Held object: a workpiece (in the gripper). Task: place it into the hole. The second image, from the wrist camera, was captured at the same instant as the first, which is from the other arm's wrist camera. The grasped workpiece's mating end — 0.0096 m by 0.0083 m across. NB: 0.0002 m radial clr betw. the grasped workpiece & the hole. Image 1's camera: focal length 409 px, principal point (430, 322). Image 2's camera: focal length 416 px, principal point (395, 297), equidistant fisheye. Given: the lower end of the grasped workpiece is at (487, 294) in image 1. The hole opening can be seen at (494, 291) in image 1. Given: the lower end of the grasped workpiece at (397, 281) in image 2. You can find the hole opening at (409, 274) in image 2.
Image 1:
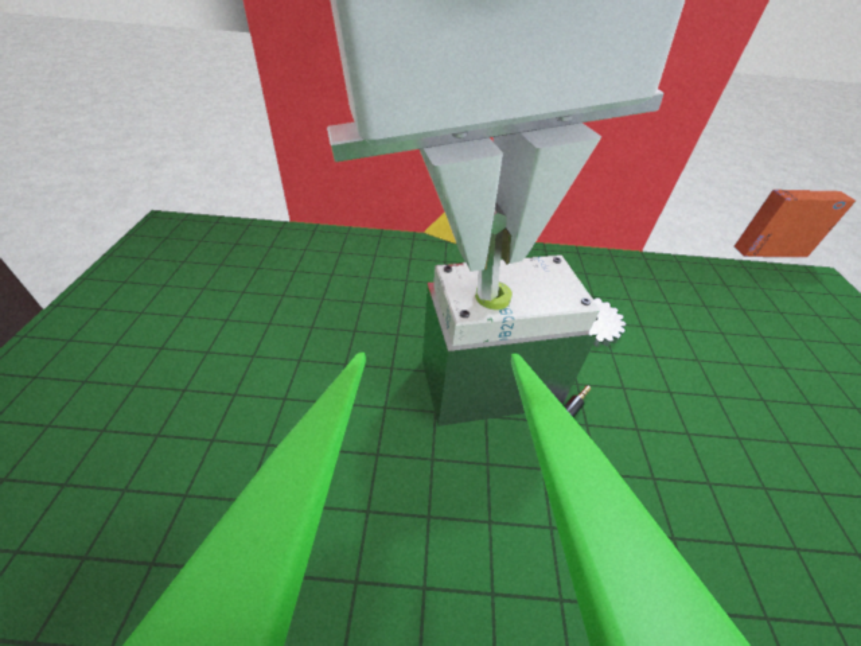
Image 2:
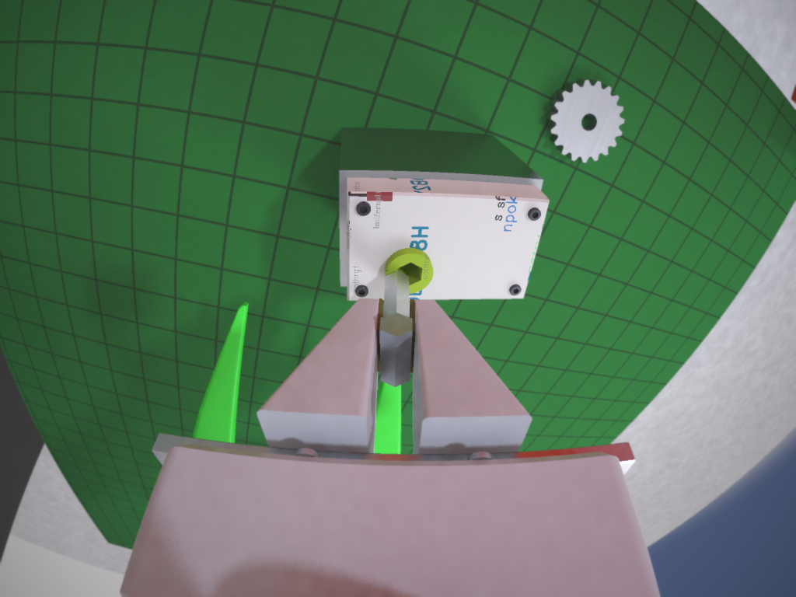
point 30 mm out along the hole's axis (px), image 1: (506, 237)
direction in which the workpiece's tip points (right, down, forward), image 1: [0.05, 0.69, 0.72]
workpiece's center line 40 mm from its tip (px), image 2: (395, 360)
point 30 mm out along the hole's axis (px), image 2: (422, 329)
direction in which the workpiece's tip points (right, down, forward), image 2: [0.01, -0.59, 0.81]
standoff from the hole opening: 0.6 mm
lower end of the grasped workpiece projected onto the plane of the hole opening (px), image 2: (396, 280)
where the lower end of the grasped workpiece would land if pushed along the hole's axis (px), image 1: (487, 295)

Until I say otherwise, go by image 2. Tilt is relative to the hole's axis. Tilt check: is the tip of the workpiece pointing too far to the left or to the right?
right

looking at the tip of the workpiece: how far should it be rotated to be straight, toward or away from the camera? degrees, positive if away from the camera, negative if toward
-2°

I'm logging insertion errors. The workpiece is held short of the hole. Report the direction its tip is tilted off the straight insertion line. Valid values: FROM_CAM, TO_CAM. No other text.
FROM_CAM

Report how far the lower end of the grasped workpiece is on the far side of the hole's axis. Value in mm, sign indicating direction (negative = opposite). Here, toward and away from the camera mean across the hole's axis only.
1.4

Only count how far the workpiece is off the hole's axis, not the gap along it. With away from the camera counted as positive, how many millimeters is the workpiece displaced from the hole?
1.4 mm

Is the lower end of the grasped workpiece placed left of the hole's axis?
yes

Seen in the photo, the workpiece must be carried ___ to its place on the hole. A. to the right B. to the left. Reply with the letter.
A

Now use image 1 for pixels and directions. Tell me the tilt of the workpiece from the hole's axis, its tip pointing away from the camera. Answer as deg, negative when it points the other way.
3
